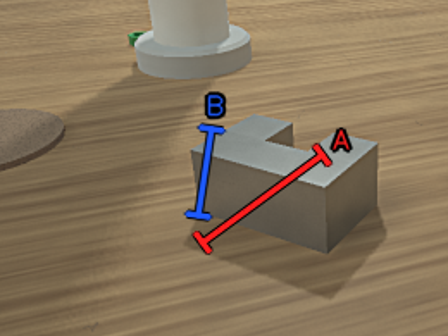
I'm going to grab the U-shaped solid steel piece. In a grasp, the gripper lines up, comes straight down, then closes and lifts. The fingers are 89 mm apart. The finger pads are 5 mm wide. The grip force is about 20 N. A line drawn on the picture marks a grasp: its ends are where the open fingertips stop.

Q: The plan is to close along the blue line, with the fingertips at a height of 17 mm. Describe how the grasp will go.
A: It slips out as the fingers close.
